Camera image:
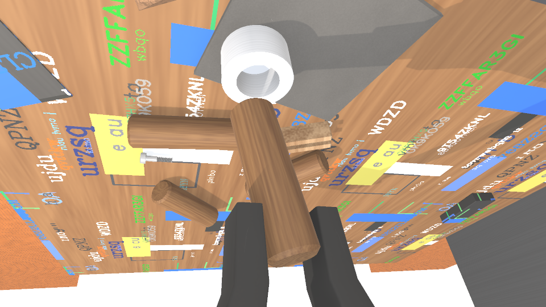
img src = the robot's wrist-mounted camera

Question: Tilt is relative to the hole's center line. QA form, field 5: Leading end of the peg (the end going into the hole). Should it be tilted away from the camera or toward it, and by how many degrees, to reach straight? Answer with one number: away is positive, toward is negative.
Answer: 4°
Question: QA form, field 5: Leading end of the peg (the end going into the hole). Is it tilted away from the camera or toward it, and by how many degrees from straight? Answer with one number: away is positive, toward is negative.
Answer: -4°
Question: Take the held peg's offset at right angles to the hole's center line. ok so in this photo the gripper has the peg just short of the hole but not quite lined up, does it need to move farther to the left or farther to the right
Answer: farther to the right
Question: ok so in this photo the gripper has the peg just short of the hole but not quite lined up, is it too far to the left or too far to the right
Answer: too far to the left
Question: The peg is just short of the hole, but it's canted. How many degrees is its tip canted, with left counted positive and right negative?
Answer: +9°
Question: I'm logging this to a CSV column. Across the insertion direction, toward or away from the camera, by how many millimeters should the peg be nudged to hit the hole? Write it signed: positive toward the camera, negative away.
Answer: 3.5
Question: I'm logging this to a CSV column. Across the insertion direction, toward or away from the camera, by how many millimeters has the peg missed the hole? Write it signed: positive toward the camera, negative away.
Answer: -3.5
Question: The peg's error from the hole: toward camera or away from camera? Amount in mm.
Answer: Away from camera, 3.5 mm.
